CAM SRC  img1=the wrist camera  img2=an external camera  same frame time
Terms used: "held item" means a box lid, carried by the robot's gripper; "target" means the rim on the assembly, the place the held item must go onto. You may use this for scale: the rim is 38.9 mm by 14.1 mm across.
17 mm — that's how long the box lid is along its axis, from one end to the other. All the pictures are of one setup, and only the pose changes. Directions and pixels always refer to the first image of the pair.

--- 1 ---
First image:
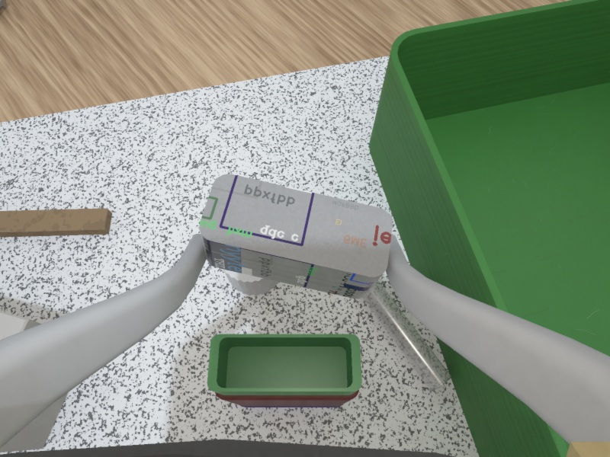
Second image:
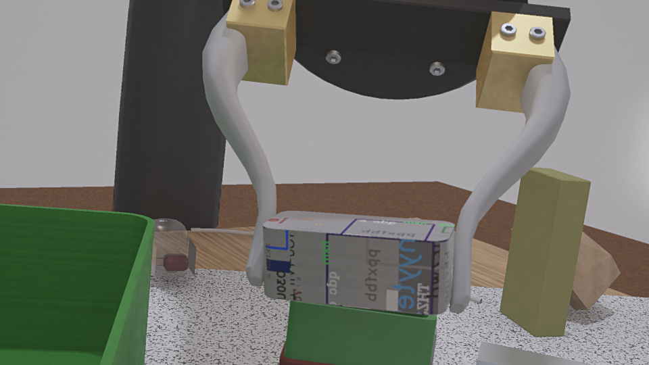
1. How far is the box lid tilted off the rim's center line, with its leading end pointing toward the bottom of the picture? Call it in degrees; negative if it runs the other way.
1.8
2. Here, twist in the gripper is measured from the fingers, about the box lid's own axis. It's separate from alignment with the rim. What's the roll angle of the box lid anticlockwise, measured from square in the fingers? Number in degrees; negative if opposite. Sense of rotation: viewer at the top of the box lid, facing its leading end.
-11.2
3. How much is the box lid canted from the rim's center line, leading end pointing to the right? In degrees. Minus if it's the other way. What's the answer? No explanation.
-6.2
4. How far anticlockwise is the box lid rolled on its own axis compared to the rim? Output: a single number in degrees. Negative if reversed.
-11.3
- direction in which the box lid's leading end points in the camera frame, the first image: [-0.11, 0.43, 0.89]
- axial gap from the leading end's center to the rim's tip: 10.7 mm

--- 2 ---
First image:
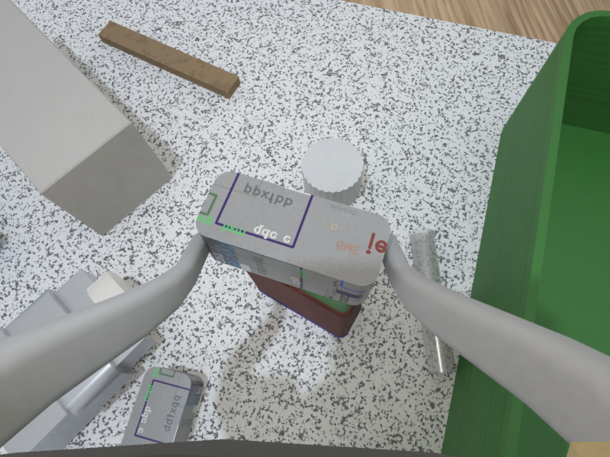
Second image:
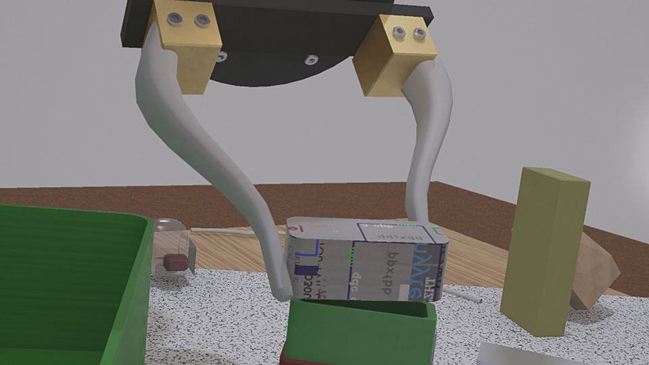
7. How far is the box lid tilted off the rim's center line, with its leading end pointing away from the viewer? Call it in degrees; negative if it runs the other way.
-2.8
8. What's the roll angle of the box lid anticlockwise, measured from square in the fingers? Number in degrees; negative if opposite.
-18.7
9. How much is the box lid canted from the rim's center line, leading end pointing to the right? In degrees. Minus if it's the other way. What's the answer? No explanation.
-4.4
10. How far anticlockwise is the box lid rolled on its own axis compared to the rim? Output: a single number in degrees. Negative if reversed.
12.4
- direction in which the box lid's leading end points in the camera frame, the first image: [0.00, 0.41, 0.91]
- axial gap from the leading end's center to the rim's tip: 3.2 mm

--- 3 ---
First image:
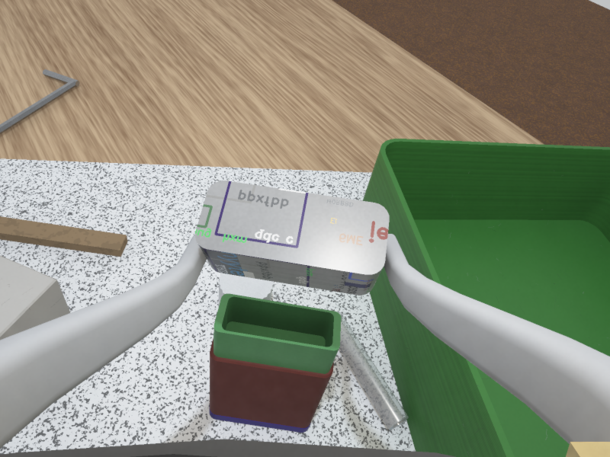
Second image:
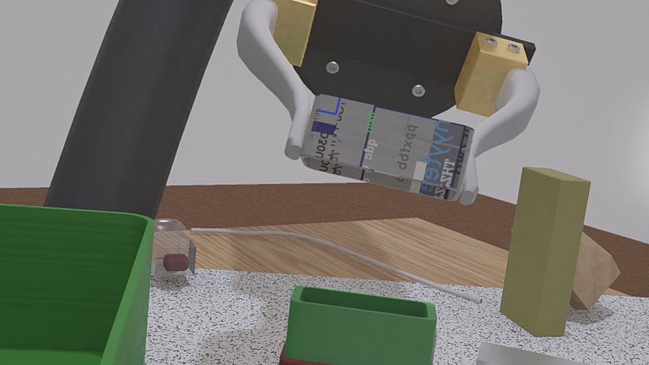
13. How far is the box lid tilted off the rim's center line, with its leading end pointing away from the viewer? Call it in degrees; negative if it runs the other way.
20.5
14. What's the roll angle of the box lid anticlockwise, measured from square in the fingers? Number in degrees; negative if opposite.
-9.6
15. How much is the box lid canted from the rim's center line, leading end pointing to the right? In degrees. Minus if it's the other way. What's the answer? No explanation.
5.3
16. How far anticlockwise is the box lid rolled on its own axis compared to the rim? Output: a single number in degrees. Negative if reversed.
-2.7
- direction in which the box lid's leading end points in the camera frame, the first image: [0.00, 0.41, 0.91]
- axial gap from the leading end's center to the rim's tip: 33.9 mm

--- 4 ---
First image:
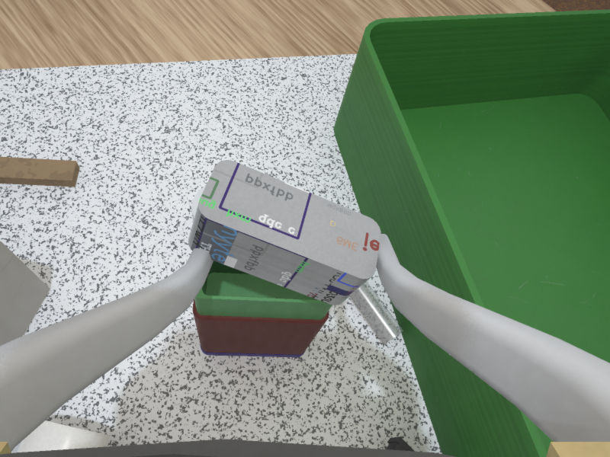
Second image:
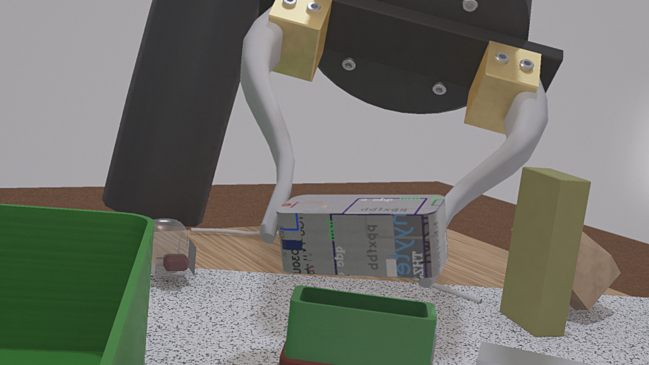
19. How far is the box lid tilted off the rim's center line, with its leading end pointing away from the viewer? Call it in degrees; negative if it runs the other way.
-6.3
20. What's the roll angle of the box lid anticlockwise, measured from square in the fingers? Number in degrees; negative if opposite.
-13.2
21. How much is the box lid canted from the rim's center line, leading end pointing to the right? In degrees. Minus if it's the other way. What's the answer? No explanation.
-10.4
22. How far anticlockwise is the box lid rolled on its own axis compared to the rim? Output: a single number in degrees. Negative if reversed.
-14.6
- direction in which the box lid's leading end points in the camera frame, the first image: [-0.34, 0.50, 0.80]
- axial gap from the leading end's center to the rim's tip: 11.2 mm

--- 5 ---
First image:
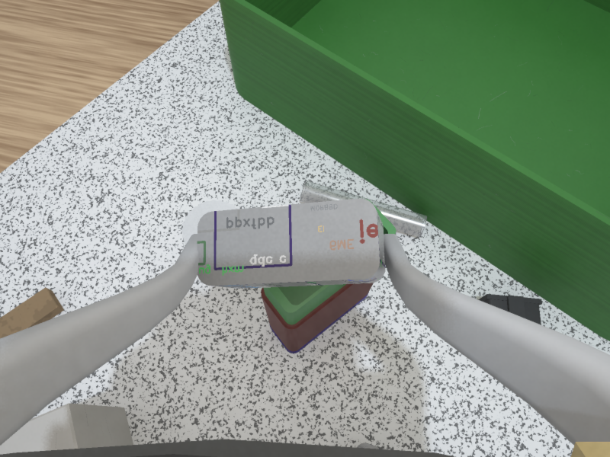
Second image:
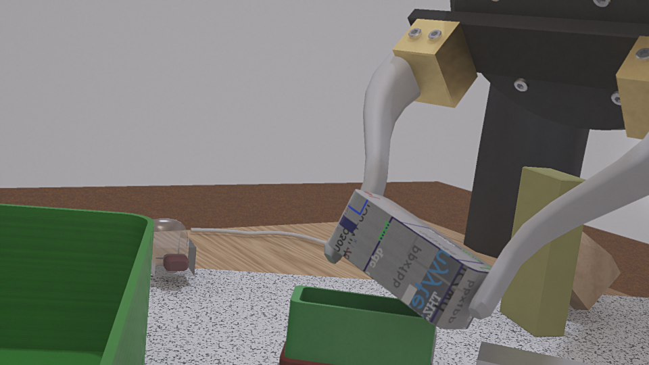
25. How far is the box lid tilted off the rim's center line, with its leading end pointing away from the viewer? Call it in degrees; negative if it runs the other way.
14.8
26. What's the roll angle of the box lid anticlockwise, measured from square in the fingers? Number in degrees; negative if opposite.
1.6
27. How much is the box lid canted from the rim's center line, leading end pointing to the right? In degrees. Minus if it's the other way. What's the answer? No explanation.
13.6
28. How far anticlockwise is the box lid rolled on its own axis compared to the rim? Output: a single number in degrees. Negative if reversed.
-38.0
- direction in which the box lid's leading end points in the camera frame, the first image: [0.25, 0.17, 0.95]
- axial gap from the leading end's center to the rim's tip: 7.0 mm

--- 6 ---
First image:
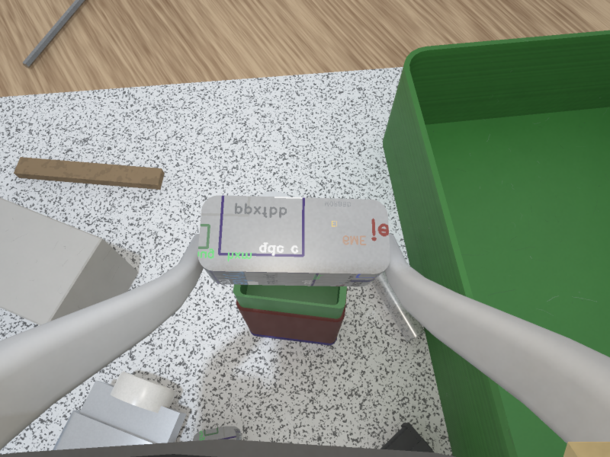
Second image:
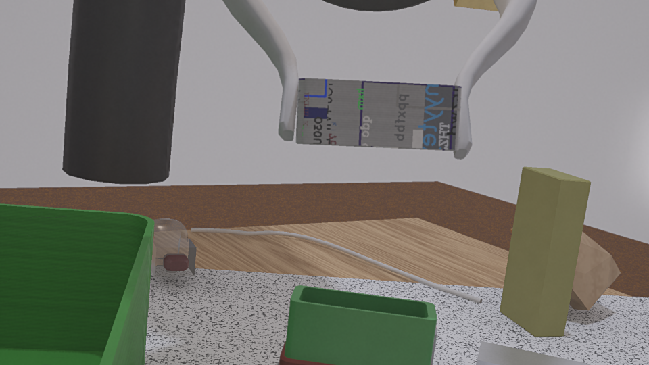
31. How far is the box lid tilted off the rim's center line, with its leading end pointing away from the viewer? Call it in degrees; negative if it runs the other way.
7.1
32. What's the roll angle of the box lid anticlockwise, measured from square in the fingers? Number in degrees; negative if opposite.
-0.4
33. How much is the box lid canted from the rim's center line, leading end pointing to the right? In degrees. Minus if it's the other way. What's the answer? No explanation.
-2.8
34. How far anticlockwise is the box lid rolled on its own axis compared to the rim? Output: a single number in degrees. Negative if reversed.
6.9
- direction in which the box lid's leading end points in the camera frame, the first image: [-0.06, 0.30, 0.95]
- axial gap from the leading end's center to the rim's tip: 41.5 mm
